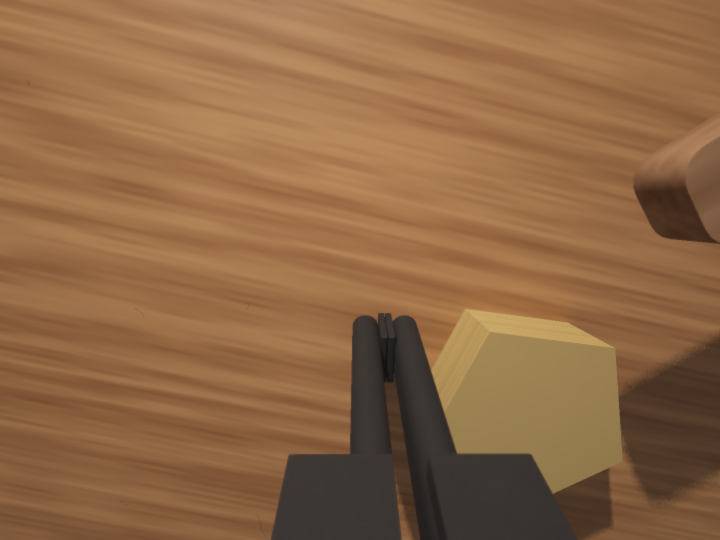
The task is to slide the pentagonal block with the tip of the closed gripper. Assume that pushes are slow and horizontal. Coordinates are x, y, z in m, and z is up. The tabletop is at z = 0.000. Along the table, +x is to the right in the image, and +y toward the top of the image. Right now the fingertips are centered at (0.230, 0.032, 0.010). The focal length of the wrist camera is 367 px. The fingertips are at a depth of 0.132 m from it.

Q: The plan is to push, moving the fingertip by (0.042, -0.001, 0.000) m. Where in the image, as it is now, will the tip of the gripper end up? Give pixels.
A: (500, 337)

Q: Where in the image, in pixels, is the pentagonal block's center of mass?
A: (516, 399)

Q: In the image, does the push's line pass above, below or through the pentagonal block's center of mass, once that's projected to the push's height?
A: Above it

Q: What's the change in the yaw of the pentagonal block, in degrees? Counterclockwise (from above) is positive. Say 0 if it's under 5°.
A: -28

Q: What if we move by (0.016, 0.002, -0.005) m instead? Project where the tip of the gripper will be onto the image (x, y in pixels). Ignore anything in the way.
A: (424, 324)
